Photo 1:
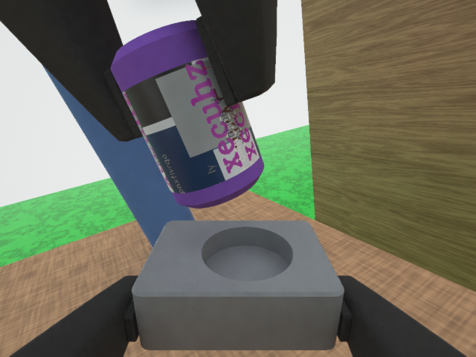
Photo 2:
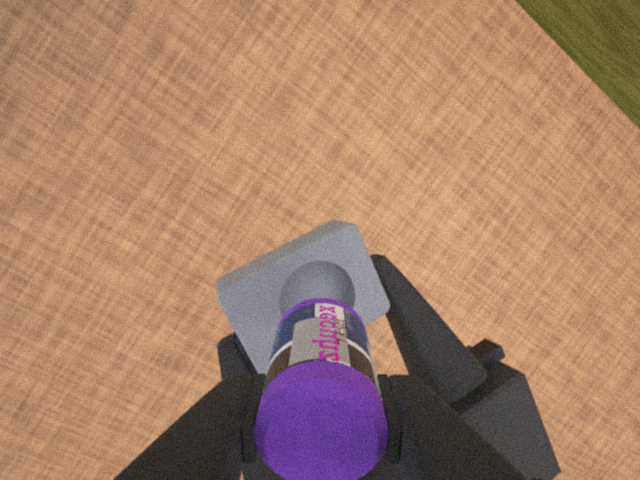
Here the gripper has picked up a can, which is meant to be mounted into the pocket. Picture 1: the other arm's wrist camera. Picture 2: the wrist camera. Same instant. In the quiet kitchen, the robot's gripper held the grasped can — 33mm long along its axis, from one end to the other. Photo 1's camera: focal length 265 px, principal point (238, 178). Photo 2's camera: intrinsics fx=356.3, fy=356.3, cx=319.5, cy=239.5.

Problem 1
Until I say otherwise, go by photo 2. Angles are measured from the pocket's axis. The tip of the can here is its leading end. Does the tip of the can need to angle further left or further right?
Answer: Further left
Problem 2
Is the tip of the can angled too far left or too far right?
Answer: Too far right
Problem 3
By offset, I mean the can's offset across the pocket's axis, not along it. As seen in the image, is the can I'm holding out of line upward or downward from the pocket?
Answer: downward
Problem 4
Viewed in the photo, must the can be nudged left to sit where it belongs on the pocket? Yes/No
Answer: No
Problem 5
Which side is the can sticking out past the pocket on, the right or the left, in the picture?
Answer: left
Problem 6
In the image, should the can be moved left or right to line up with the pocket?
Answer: Right
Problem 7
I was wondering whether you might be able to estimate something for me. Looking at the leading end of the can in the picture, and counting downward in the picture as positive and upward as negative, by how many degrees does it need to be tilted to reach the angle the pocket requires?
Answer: +9°
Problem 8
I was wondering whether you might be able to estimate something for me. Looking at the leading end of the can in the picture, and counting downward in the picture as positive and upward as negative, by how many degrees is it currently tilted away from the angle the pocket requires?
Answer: -9°
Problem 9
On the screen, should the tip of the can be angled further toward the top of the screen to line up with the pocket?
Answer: No
